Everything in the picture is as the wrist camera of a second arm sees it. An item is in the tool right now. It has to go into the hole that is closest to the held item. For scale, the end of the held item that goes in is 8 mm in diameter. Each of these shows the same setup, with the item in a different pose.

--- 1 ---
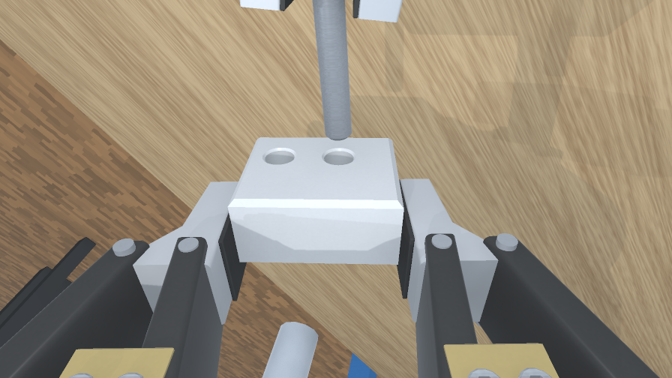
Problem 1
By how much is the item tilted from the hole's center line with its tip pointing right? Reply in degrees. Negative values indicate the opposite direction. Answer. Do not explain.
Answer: 3
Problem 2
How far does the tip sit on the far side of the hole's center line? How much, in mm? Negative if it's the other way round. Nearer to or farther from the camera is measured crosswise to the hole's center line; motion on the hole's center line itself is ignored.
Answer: 4
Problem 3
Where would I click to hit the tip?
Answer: (338, 135)
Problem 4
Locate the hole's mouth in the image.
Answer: (338, 156)
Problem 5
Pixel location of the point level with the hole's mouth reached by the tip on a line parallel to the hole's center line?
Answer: (338, 150)

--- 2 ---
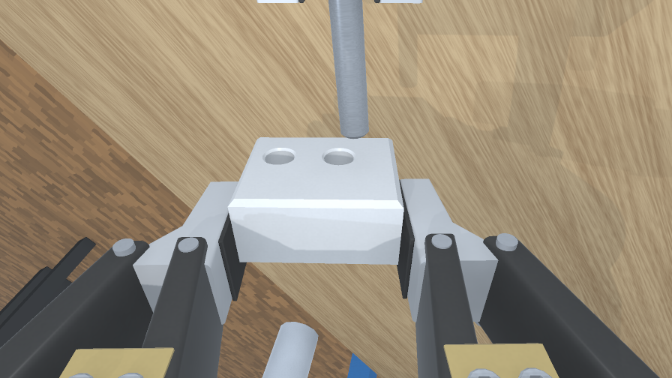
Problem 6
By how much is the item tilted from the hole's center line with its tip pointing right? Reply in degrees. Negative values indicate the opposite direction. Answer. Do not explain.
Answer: 4
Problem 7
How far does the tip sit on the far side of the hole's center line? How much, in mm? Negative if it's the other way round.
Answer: -2
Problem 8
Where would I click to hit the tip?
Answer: (354, 134)
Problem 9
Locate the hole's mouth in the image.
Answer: (338, 156)
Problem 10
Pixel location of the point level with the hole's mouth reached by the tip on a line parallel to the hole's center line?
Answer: (354, 159)

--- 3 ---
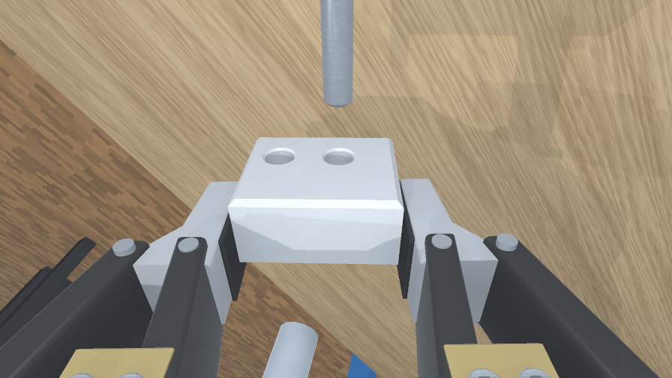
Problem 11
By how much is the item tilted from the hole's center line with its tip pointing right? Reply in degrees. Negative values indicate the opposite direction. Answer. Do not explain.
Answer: 0
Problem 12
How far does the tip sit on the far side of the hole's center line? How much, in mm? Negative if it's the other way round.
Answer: 0
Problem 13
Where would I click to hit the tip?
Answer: (338, 103)
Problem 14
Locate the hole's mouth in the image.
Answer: (338, 156)
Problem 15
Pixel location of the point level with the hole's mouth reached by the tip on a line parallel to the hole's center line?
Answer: (338, 156)

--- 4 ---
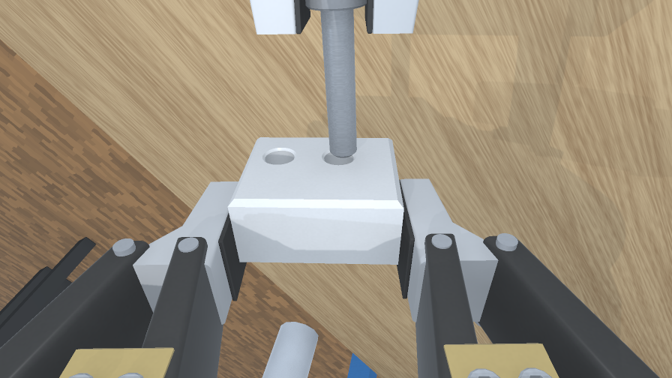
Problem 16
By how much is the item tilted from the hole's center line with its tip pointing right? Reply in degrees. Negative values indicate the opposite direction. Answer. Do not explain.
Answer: 2
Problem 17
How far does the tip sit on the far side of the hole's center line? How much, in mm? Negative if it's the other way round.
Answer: -1
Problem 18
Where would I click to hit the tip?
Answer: (343, 152)
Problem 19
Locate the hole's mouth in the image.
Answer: (338, 156)
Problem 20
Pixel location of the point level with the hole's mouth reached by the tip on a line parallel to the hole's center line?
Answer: (343, 157)

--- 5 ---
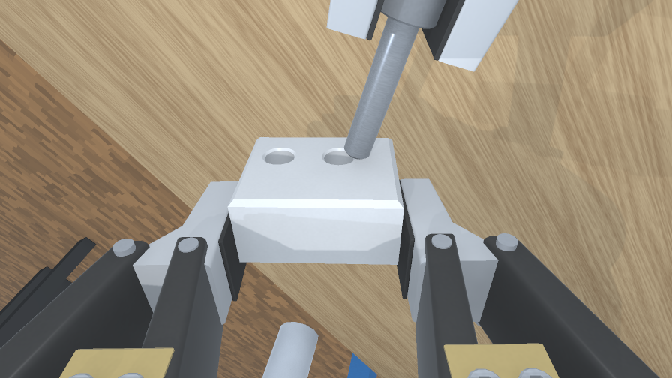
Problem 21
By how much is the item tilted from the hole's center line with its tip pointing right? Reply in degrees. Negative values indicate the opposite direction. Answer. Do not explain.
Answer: -16
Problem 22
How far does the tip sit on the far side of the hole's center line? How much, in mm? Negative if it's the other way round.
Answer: 0
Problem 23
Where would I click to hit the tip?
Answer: (355, 153)
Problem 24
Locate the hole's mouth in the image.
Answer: (338, 156)
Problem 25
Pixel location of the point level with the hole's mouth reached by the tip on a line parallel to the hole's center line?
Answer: (355, 156)

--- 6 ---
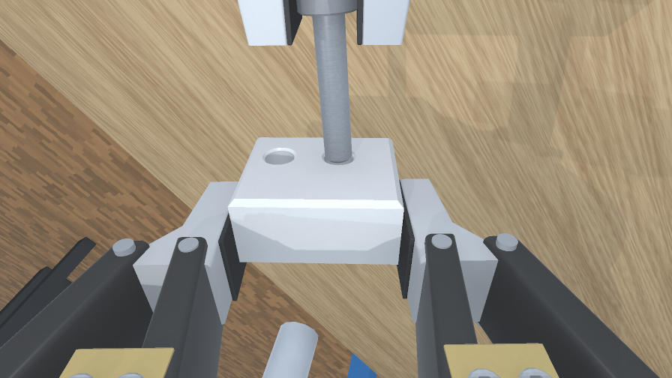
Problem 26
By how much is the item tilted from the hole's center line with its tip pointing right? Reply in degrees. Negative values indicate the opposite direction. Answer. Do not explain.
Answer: 3
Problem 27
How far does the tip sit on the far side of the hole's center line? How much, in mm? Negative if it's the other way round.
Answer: -2
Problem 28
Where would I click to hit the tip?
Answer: (338, 158)
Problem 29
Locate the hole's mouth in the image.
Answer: (338, 156)
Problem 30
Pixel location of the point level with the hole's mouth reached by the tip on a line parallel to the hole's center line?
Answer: (338, 159)

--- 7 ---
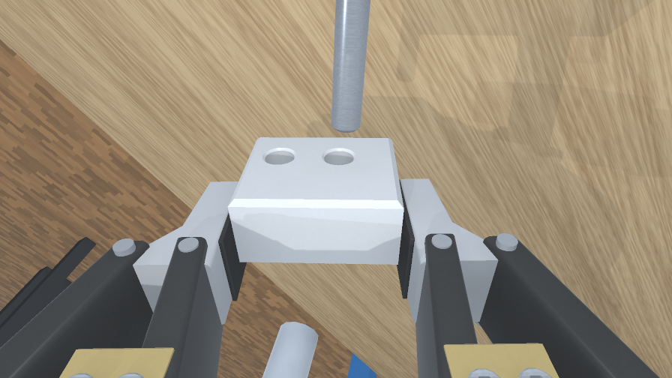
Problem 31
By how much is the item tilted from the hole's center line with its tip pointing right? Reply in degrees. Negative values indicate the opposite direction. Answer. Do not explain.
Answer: -3
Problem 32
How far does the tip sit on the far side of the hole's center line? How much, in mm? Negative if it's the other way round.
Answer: -5
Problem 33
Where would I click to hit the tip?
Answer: (345, 128)
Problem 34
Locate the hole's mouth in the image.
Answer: (338, 156)
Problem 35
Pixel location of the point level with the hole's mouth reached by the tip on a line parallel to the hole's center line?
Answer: (345, 164)

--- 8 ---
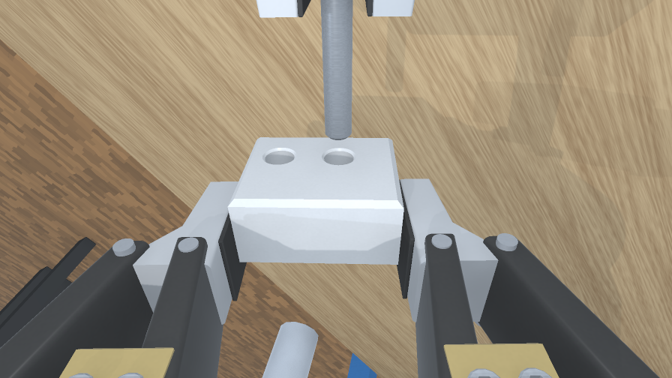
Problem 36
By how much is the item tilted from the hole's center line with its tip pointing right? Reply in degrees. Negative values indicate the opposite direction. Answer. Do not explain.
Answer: 0
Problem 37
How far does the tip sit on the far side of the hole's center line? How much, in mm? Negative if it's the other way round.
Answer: 4
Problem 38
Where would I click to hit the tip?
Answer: (338, 135)
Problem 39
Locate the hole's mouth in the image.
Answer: (338, 156)
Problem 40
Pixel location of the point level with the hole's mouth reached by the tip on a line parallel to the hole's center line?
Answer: (338, 149)
